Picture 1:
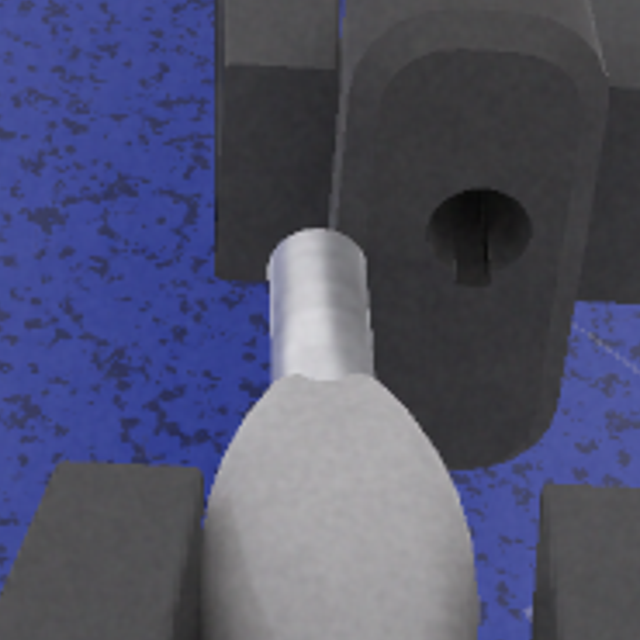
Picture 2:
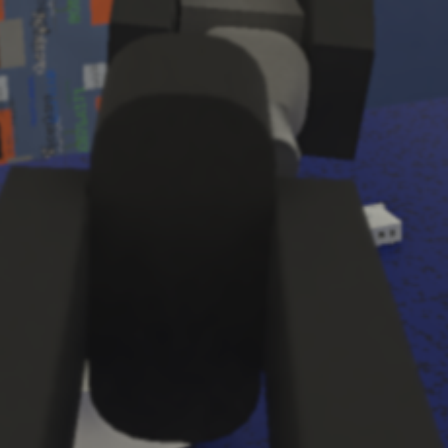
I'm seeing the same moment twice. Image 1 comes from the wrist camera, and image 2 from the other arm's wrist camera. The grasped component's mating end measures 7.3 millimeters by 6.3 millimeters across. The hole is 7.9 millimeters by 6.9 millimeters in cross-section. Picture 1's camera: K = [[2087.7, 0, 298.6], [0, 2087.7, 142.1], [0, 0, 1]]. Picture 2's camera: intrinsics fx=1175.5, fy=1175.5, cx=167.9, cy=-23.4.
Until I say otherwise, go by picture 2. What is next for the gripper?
Swing the grasped component's rear end 3° right and 6° to the near side, pivoting on its tip. Twist it 3° clockwise, as seen from its rear end. Shift the grasped component 11 mm left and 2 mm to the near side. Then push it straight in.
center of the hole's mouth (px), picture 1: (479, 232)
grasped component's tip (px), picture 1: (316, 263)
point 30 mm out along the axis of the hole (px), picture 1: (516, 548)
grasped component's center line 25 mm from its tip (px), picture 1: (334, 564)
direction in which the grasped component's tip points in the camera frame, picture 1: [-0.03, -0.62, 0.78]
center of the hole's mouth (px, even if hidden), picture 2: (173, 163)
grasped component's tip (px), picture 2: (272, 163)
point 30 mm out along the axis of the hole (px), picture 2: (178, 52)
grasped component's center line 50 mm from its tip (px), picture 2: (235, 36)
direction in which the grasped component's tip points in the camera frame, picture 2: [0.02, 0.23, -0.97]
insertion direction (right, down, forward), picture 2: [-0.02, 0.33, -0.94]
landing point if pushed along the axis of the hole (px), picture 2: (273, 177)
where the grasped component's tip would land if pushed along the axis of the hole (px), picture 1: (316, 237)
